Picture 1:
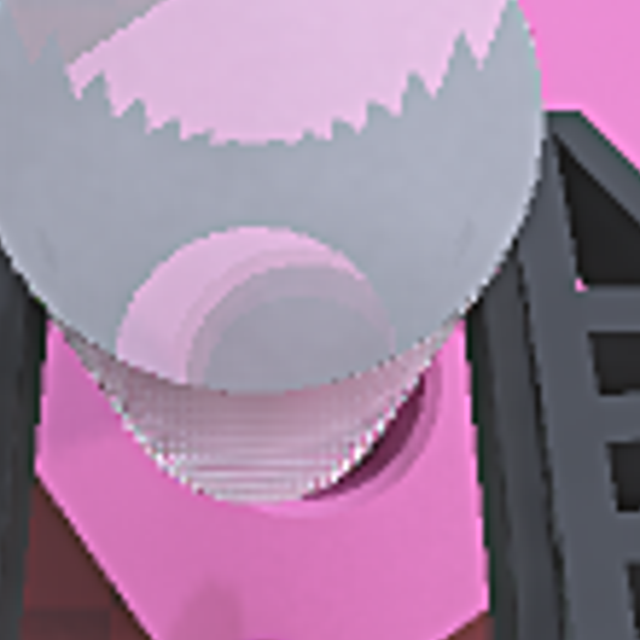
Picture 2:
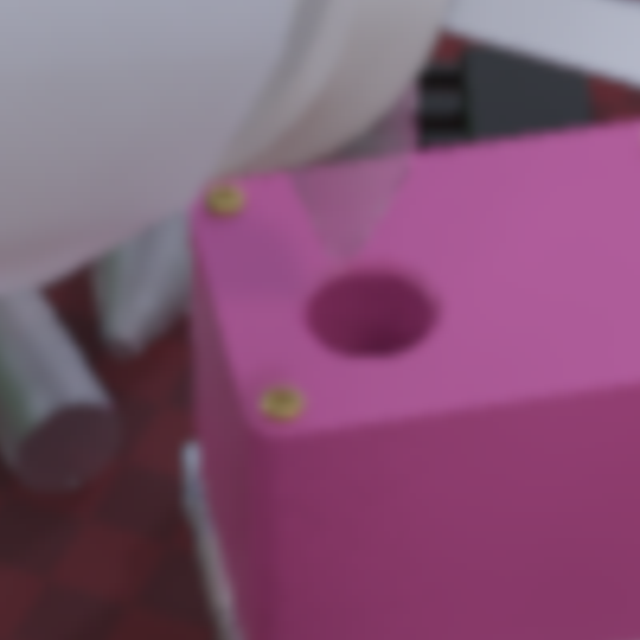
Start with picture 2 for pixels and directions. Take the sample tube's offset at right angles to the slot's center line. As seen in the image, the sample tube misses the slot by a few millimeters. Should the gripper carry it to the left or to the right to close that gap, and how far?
To the right, 4 mm

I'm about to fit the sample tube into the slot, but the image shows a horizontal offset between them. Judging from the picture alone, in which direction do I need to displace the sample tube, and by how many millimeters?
Right, 4 mm.

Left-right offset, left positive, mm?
4 mm

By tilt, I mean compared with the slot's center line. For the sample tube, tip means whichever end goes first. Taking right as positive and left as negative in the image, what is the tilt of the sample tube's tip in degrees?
-3.0°

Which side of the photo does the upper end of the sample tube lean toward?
The right.

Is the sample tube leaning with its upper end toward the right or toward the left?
Its upper end is leaning toward the right.

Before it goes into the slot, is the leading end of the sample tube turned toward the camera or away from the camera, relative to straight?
toward

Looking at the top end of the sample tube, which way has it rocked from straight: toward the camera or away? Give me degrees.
Away from the camera, 4.5°
